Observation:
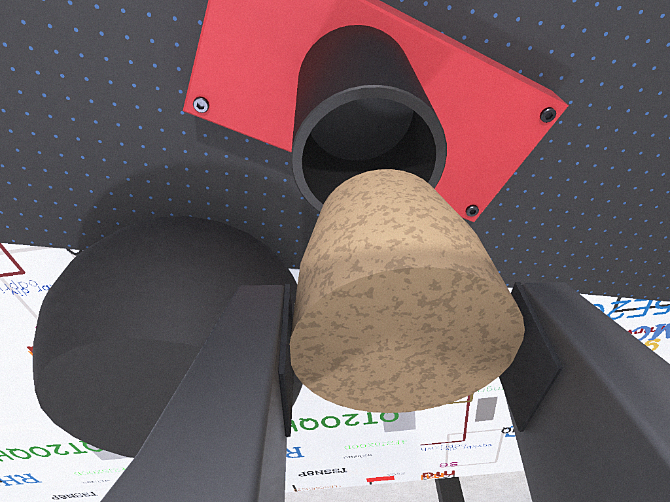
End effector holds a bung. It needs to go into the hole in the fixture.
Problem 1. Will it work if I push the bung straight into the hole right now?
Yes. It's lined up and straight, so push it straight in.

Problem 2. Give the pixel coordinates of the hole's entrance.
(368, 163)

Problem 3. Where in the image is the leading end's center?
(380, 224)

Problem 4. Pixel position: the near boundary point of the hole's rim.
(356, 99)

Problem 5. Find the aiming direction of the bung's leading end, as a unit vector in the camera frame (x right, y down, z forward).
[-0.03, -0.65, 0.76]

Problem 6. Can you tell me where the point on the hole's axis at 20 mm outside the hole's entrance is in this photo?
(377, 210)

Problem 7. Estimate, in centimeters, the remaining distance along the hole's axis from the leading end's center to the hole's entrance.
2.5 cm

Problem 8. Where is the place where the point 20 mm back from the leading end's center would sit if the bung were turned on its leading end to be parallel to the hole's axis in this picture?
(394, 295)

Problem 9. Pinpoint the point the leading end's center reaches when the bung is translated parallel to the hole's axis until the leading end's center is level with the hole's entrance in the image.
(369, 163)
